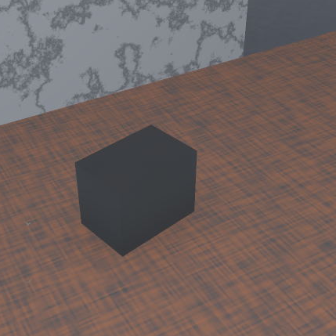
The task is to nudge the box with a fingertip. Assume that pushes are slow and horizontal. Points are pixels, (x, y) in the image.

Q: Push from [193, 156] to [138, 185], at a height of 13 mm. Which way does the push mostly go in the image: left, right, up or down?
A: left

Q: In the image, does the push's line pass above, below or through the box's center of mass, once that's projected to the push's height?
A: Above it

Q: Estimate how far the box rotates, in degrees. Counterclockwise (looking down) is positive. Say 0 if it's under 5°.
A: 18
